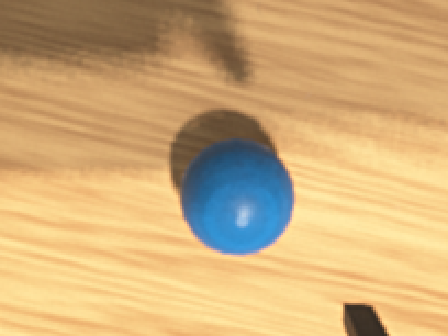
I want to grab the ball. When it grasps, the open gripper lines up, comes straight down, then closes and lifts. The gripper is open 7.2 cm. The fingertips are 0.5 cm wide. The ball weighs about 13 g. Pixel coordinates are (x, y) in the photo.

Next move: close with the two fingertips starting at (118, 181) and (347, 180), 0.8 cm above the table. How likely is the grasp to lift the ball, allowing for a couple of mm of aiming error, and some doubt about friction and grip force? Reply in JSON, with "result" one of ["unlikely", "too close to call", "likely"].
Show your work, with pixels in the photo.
Way in: clear.
The fingers overlap it by 2.7 cm from their tips.
Width at the pads: 3.4 cm
Once gripped, the pads press on it head-on.
Weight: about 13 g
Center of mass: (237, 196), 0.1 cm horizontally from the middle of where it's gripped
The pads can hold that.
Answer: {"result": "likely"}
